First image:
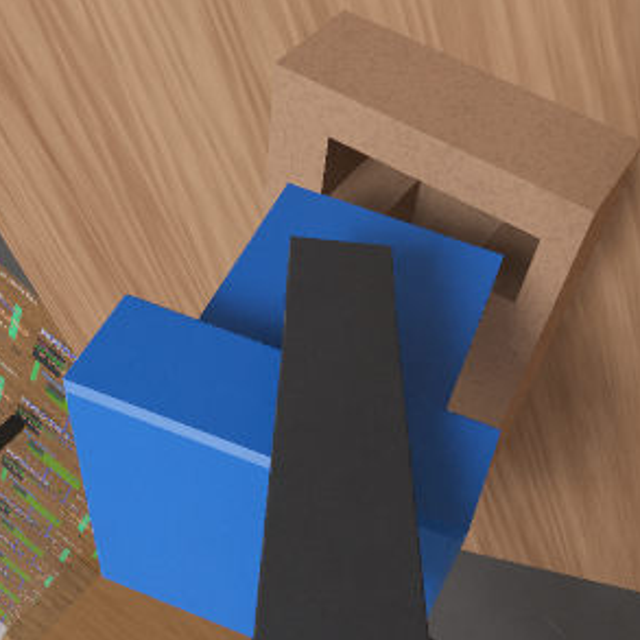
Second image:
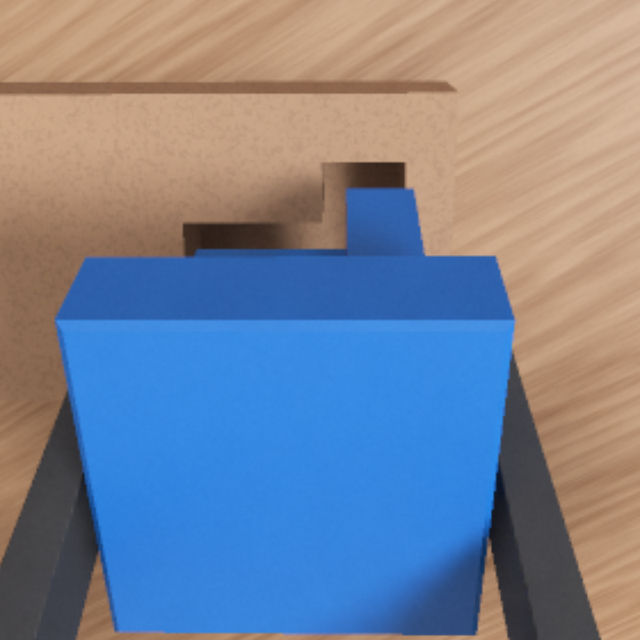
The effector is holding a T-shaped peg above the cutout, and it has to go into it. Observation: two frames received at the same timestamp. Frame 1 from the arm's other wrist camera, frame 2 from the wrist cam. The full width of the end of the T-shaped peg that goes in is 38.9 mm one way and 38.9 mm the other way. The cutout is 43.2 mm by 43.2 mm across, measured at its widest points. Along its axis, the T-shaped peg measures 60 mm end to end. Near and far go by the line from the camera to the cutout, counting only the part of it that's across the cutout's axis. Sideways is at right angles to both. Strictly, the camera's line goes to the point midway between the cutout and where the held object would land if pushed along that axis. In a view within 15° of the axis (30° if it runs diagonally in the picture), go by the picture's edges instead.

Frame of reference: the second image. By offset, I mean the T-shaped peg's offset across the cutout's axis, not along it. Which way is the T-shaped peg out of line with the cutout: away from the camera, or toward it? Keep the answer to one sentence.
It is out of line toward the camera.

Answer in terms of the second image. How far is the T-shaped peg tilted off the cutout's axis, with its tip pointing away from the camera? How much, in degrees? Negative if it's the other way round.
-11.1

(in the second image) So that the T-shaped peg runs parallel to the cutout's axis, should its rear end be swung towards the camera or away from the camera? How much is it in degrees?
11.1° towards

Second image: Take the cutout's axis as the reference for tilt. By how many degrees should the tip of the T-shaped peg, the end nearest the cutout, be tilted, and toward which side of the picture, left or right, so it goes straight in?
1.9° to the right
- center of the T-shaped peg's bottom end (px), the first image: (376, 298)
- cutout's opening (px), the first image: (409, 273)
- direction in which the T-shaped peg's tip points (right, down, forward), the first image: [0.35, -0.73, 0.60]
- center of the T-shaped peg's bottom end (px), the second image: (304, 286)
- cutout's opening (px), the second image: (293, 272)
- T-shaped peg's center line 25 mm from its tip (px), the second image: (299, 359)
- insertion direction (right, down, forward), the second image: [0.03, -0.38, 0.92]
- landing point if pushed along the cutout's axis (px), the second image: (306, 268)
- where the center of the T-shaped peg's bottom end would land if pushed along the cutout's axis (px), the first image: (408, 262)

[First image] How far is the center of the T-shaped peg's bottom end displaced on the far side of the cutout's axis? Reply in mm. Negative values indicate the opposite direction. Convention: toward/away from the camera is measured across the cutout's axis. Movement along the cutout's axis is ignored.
-2.1
